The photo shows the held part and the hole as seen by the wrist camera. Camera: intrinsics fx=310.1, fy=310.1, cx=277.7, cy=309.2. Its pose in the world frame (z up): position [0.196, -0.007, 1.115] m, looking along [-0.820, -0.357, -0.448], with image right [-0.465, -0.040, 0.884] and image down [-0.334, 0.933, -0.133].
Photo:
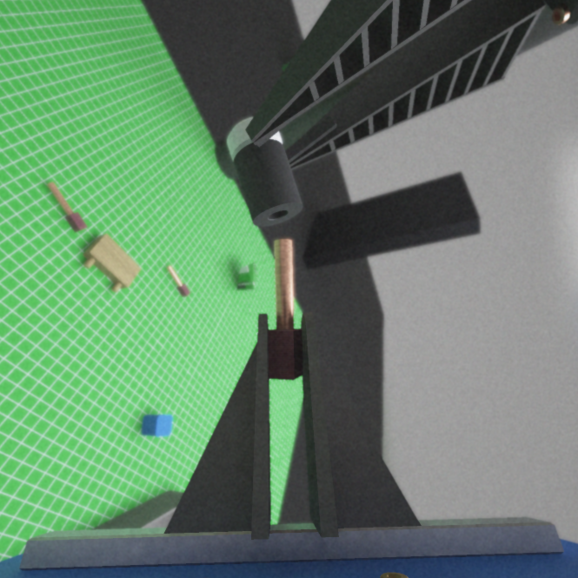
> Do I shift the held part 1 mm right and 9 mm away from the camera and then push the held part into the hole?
No. Tilt the held part's rear end 17 deg right, pivoting on its leading end. Then make that move, and slide it straight in.

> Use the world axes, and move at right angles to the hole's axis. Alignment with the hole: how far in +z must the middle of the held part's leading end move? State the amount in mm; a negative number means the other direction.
-2

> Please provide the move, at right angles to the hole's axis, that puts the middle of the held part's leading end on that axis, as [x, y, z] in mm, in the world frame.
[-7.8, -3.4, -2.2]

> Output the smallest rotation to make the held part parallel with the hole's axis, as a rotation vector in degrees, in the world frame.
[14, 5, 7]
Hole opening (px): (277, 215)
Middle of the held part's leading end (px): (283, 241)
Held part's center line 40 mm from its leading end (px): (285, 367)
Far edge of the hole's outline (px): (278, 218)
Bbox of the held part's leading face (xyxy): [274, 238, 292, 243]
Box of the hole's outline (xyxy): [268, 210, 287, 219]
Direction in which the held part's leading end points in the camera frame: [-0.02, -1.00, 0.03]
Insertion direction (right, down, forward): [-0.31, -0.95, 0.04]
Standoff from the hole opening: 11 mm
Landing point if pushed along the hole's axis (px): (272, 208)
